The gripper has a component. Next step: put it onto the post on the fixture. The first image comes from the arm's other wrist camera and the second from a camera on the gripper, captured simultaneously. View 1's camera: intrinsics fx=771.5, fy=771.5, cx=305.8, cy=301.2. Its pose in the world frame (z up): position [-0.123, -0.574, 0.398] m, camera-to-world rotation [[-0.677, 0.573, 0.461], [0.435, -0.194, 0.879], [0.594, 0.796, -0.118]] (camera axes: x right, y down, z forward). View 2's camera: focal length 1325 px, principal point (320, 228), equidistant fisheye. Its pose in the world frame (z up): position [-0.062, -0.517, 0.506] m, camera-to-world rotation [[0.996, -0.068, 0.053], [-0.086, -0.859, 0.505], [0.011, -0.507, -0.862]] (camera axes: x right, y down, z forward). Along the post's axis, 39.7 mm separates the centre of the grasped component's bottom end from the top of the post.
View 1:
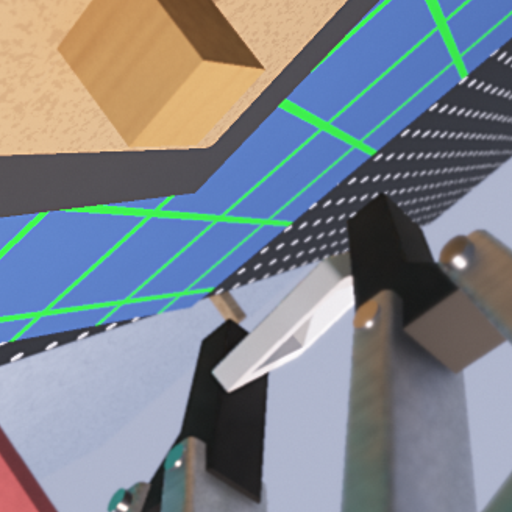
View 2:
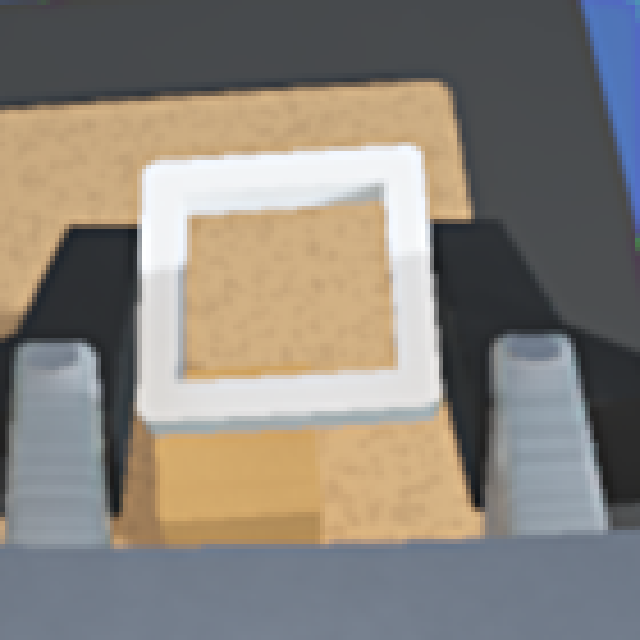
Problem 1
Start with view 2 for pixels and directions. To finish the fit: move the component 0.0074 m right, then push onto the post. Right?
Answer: No. That move goes the wrong way. Swing the component's back end 4° right, pivoting on its leading end. Twist it 3° counterclockwise, as seen from its back end. Move the component 0.0074 m left. Then push it straight on.

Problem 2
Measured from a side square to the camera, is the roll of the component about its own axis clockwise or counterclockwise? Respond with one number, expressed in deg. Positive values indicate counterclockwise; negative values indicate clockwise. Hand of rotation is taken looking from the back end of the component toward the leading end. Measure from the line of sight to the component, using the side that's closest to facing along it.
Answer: -8
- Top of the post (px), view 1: (199, 107)
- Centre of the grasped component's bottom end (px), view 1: (301, 303)
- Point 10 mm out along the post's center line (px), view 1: (231, 149)
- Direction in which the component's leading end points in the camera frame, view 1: [-0.64, -0.75, 0.16]
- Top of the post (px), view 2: (235, 440)
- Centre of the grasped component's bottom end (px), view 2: (288, 297)
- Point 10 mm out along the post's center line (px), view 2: (232, 411)
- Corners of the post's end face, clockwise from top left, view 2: (153, 373), (309, 362), (322, 510), (159, 521)
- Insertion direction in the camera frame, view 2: [-0.01, 0.51, 0.86]
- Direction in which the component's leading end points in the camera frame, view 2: [0.06, 0.49, 0.87]
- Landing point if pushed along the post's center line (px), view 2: (291, 435)
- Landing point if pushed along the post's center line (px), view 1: (176, 134)

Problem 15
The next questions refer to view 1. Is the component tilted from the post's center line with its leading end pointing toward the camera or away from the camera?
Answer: Away

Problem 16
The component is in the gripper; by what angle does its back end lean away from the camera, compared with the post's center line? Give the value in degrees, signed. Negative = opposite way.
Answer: -2
